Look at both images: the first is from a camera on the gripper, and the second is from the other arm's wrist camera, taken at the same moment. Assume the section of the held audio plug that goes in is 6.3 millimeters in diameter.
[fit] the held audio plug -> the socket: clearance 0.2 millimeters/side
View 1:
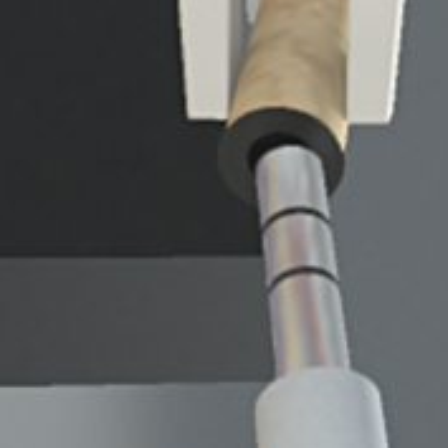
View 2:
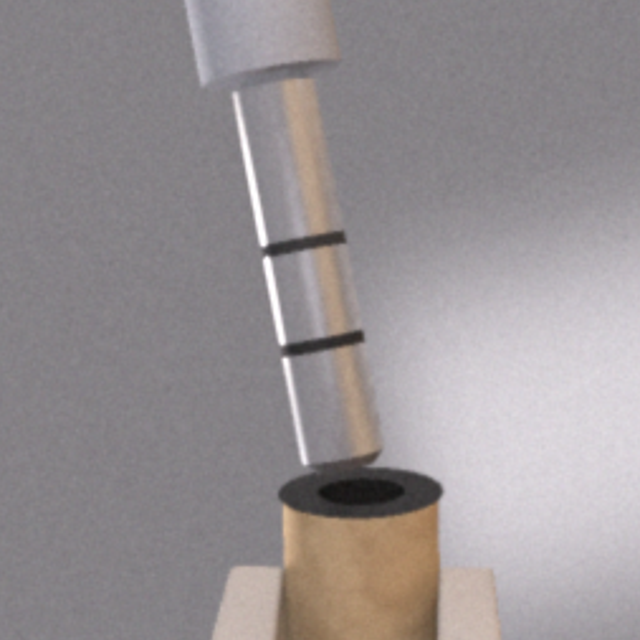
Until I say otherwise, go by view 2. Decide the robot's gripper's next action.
Swing the held audio plug's rear end 10 deg right and 11 deg to the near side, pivoting on its leading end. Shift the held audio plug 1 mm right and 1 mm to the far side. Then guide it straight in.
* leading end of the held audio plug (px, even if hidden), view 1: (288, 164)
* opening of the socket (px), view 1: (281, 160)
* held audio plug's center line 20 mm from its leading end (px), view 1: (307, 319)
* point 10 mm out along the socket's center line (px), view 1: (269, 219)
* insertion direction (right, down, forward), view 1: [0.04, -0.57, 0.82]
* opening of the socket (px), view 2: (361, 492)
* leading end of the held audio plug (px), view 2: (346, 467)
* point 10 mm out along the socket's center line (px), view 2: (358, 363)
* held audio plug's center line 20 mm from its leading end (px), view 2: (296, 205)
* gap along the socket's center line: 2 mm
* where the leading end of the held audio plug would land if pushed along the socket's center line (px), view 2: (346, 496)
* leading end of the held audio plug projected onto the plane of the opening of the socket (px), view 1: (290, 151)

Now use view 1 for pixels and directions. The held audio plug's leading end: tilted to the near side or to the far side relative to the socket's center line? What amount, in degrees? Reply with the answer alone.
8 deg to the near side

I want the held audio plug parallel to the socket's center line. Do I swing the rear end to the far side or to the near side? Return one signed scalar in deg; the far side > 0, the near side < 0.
-8
